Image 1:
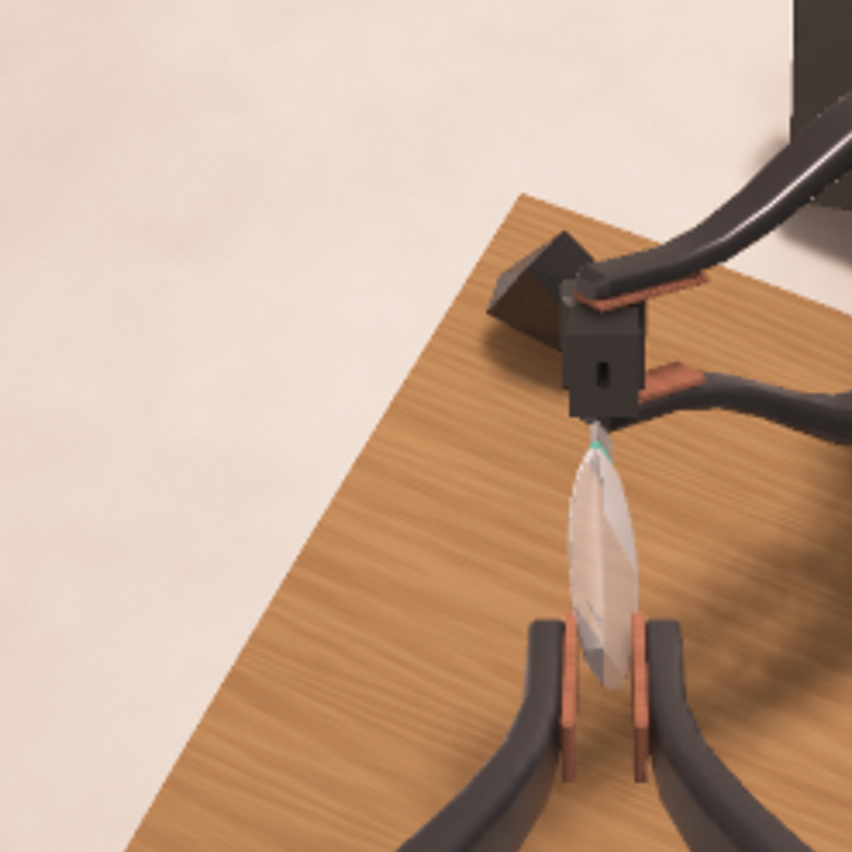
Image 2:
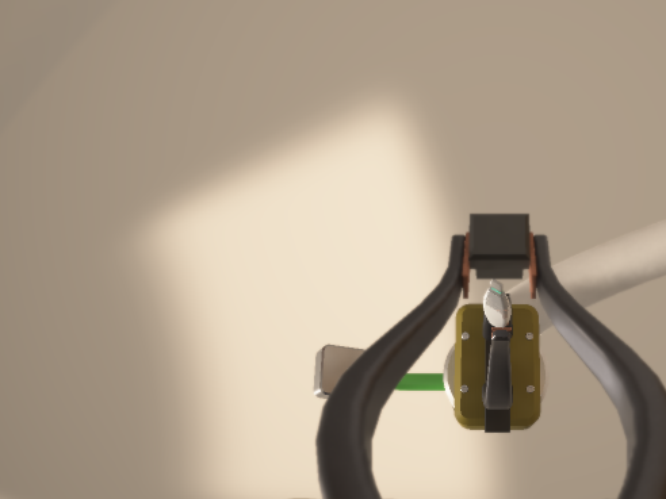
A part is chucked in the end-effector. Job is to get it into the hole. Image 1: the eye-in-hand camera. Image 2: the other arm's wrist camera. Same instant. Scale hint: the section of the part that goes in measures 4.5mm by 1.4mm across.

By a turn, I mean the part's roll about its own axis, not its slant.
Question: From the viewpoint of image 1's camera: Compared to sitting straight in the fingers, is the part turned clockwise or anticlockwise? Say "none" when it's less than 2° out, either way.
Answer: anticlockwise

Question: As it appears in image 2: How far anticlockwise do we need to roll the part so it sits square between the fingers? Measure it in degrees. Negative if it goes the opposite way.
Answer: 32
